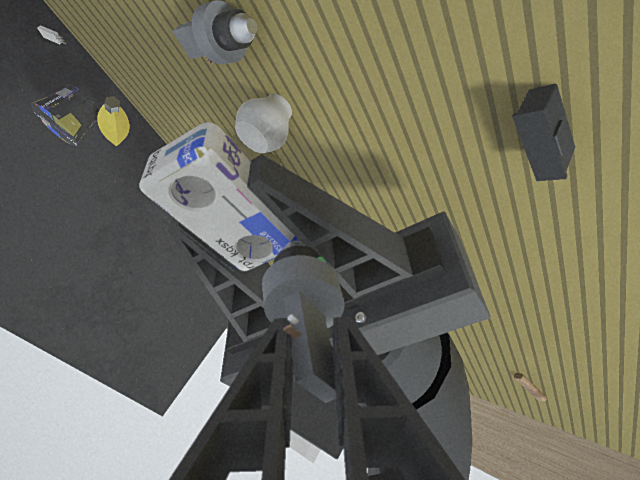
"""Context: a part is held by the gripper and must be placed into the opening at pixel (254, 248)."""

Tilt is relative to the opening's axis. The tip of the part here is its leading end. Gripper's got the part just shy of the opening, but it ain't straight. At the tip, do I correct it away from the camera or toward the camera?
Toward

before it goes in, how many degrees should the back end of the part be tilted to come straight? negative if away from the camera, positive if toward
-8°

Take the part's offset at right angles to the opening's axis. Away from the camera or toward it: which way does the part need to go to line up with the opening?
away

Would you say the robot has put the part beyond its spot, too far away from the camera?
No

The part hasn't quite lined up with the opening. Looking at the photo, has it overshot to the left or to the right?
It has overshot to the right.

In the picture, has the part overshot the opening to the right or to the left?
It has overshot to the right.

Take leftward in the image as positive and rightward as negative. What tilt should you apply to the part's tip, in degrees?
-5°

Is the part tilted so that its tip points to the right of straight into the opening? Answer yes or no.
no
